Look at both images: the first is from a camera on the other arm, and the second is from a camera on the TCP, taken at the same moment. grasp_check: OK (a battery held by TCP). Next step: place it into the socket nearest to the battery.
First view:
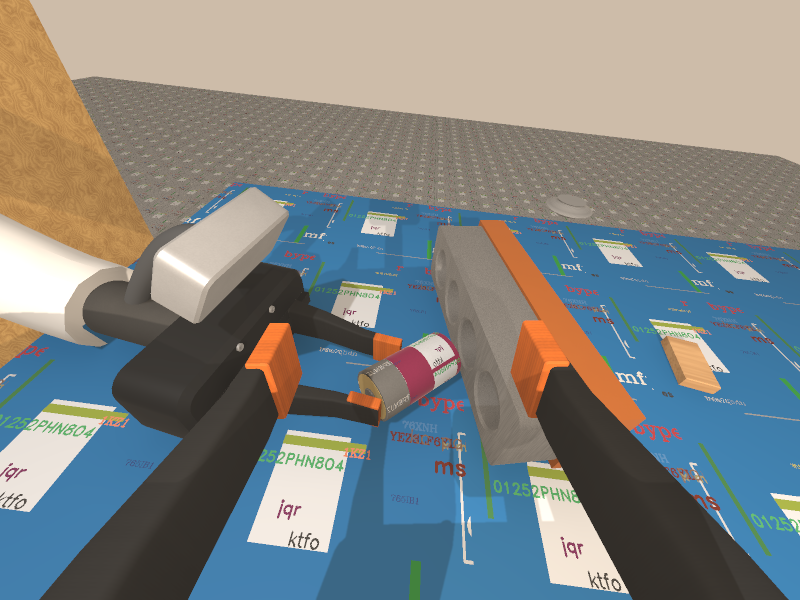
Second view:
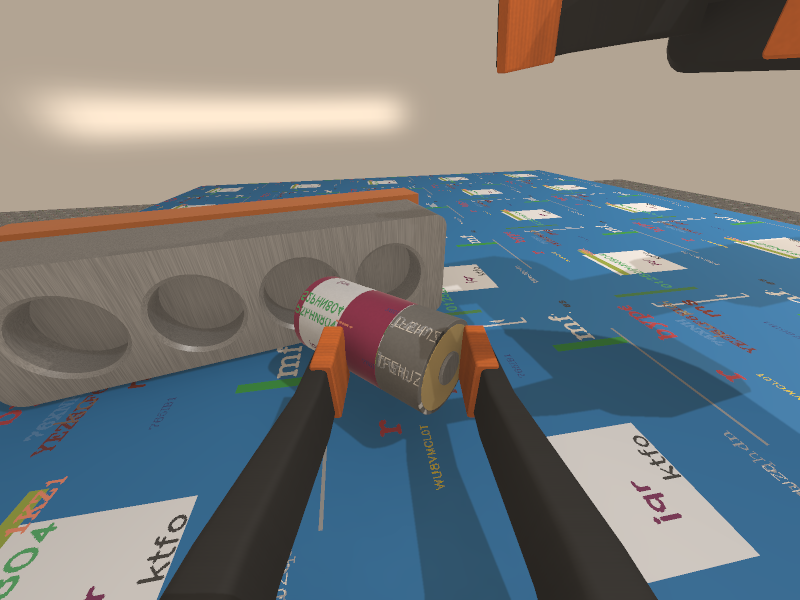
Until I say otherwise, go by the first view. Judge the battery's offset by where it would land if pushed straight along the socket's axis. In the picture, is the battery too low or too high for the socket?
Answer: It's too low in the picture.
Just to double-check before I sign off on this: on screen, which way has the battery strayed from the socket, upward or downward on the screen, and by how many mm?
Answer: Downward, 6.4 mm
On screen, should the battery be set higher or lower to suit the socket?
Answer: higher
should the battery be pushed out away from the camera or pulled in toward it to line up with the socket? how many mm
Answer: pushed out away from the camera, 4.1 mm
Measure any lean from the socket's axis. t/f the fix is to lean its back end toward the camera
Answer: false
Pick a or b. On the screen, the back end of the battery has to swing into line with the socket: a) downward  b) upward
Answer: b
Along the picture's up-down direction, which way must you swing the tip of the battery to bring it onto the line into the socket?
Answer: Downward
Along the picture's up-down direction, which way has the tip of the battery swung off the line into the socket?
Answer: Upward
